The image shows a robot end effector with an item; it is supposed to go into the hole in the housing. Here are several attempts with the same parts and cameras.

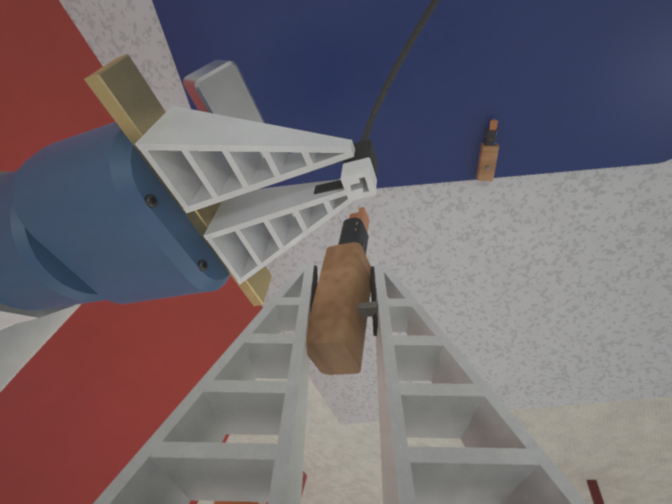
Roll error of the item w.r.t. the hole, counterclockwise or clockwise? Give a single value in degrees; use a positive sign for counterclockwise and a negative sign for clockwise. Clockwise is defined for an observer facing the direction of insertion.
+2
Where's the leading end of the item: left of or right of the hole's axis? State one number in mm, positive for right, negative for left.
+1
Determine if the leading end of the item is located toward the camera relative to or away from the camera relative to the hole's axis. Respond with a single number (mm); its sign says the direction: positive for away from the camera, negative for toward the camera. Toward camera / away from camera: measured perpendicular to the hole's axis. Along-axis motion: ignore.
+3
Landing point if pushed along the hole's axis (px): (360, 194)
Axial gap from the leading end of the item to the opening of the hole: 11 mm

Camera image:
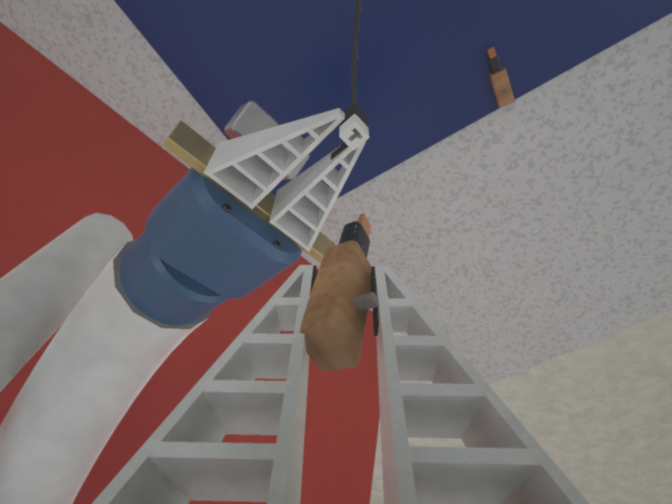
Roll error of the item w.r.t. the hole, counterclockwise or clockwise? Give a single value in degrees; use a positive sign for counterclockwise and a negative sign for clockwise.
-15
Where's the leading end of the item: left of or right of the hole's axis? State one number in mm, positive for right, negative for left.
+1
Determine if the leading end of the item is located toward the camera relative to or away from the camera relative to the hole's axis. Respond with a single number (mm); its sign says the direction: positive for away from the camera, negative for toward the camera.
-2
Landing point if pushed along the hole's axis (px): (356, 133)
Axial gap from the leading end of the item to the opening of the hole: 64 mm

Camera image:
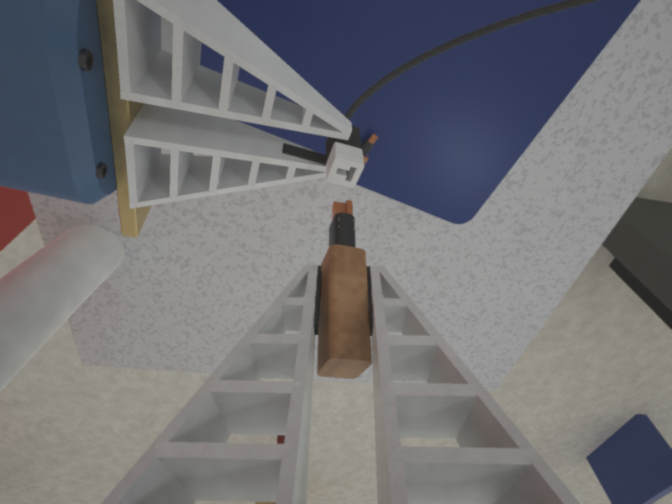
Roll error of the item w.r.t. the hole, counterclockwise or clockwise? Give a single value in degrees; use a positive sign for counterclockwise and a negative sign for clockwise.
+3
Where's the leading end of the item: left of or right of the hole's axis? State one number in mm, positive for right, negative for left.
-2
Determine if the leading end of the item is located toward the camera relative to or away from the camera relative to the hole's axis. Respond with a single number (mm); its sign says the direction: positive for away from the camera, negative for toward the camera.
+4
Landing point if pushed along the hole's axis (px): (340, 183)
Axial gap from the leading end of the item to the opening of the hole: 10 mm

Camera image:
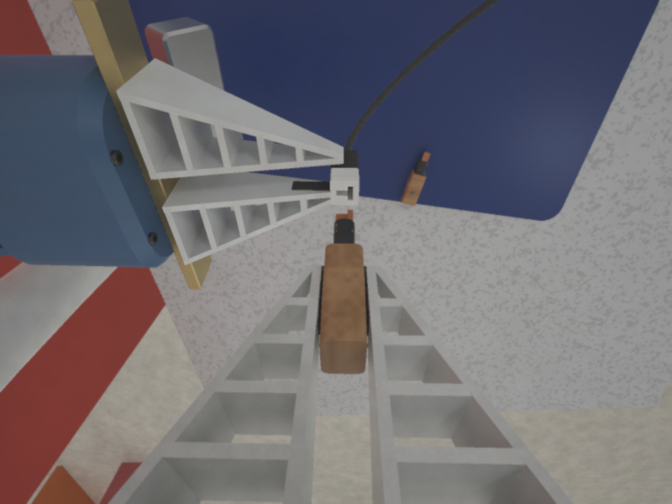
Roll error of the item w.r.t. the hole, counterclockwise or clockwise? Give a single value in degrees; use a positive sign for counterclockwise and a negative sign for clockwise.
0
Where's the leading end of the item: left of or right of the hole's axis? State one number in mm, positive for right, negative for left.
0
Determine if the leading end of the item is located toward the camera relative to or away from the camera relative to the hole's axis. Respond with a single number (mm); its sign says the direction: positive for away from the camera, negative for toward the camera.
0
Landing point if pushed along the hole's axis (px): (344, 193)
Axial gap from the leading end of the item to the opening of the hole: 13 mm

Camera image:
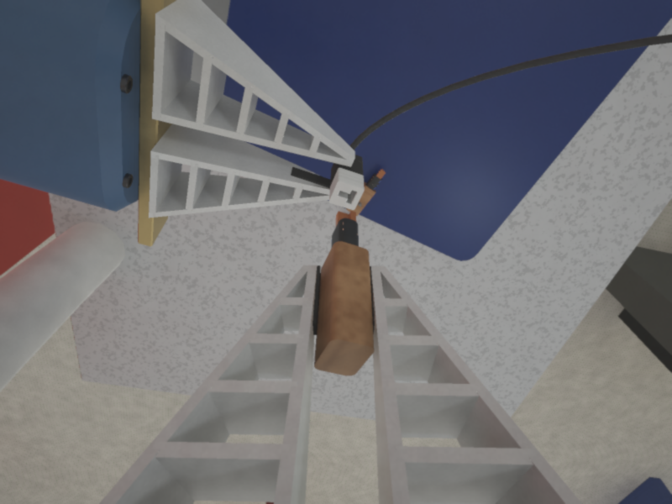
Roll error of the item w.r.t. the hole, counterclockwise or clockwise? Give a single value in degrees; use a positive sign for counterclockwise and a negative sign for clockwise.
0
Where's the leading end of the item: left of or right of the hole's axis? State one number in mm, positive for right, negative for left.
0
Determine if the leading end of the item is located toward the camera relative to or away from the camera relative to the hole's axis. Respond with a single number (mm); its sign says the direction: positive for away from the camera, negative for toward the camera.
-2
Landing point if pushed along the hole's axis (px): (345, 190)
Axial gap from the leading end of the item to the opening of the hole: 14 mm

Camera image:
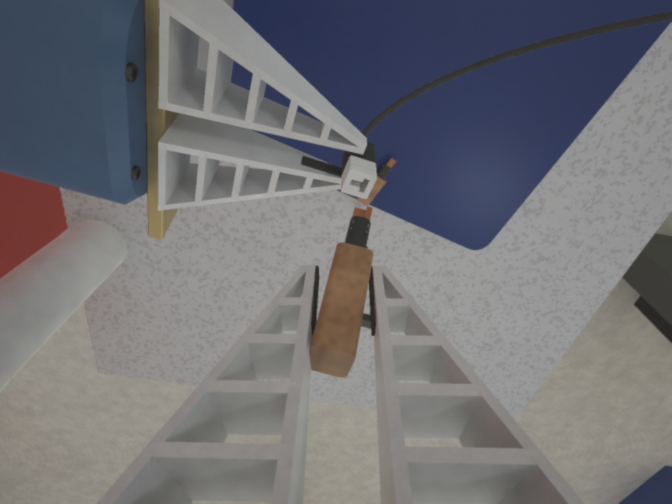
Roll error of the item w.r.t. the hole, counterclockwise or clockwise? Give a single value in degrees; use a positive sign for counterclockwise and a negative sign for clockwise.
+9
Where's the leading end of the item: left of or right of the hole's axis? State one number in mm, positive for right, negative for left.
+1
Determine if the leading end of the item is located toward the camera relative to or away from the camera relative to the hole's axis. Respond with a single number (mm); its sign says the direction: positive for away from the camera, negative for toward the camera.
0
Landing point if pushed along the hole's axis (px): (361, 185)
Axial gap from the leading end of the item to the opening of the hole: 14 mm

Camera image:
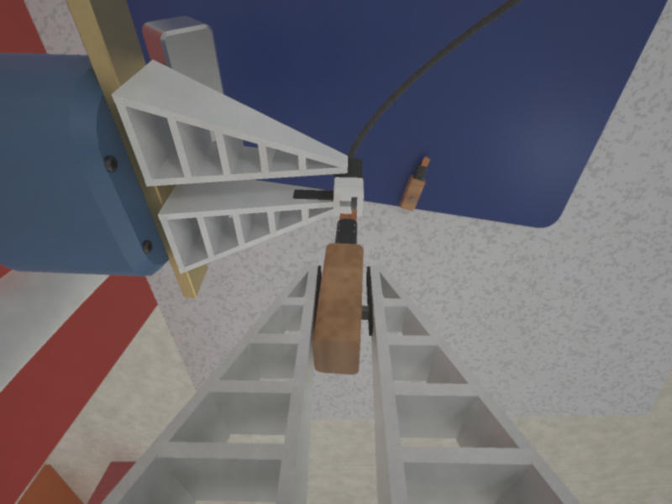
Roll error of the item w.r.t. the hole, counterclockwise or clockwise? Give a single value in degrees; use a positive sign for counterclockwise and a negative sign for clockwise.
+1
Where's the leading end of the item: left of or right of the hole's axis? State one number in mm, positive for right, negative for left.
0
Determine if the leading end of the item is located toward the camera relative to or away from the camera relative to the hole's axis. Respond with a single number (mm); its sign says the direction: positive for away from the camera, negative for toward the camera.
0
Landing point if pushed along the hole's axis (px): (348, 204)
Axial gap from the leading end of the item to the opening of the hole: 6 mm

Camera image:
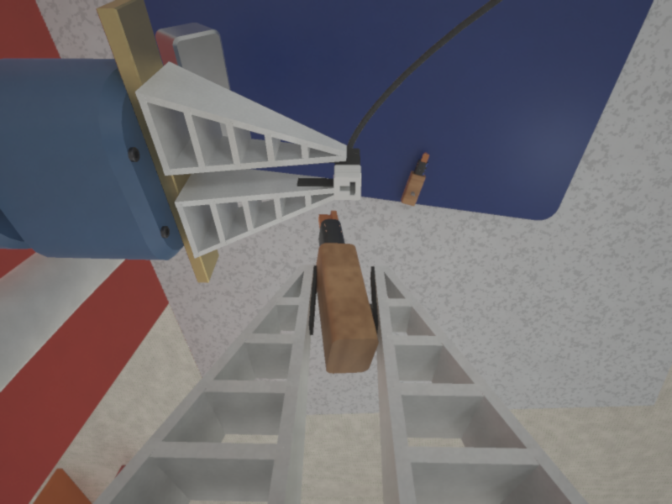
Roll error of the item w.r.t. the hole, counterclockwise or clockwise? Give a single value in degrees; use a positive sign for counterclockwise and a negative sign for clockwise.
-9
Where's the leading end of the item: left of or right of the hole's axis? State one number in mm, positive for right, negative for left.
-7
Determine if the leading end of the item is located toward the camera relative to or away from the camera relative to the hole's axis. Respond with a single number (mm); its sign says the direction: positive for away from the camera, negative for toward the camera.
-3
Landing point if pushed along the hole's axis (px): (329, 182)
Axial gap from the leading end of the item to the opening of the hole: 21 mm
